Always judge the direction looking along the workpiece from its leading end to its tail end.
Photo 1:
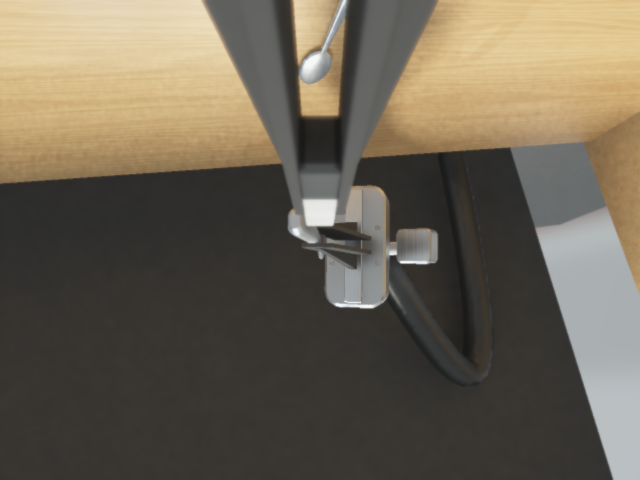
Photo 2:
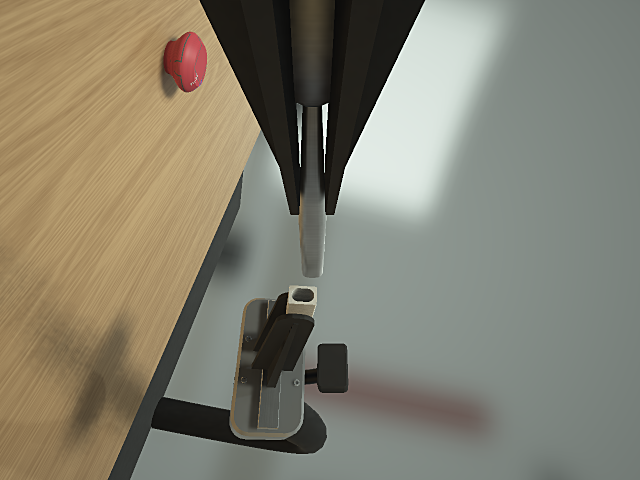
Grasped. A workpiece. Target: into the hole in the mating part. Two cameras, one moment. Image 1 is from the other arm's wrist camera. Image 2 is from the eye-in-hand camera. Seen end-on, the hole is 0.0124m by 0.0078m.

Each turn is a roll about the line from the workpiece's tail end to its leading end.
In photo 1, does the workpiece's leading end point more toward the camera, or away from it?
Toward
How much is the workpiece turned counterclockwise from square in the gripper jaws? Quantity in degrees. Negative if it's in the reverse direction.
0
